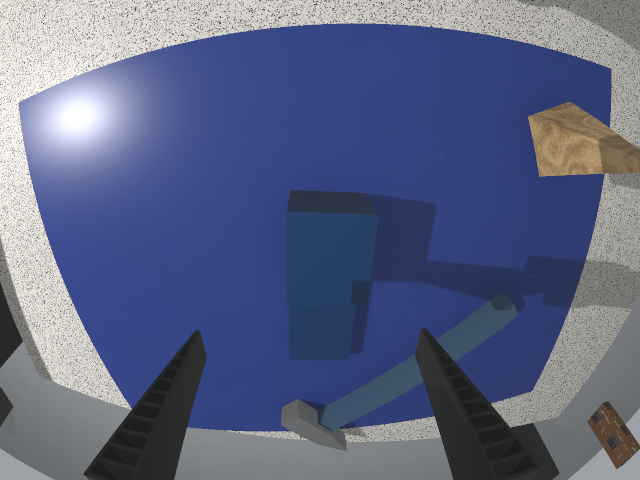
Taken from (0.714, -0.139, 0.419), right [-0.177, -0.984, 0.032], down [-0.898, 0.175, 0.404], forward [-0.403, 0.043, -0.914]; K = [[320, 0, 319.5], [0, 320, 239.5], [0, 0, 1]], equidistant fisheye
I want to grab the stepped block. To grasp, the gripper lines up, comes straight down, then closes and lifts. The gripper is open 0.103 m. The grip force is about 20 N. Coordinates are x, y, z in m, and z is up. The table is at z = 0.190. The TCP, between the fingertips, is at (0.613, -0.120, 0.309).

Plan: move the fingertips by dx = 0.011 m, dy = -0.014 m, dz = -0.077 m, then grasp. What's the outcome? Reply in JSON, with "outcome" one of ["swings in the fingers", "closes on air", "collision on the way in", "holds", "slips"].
{"outcome": "holds"}
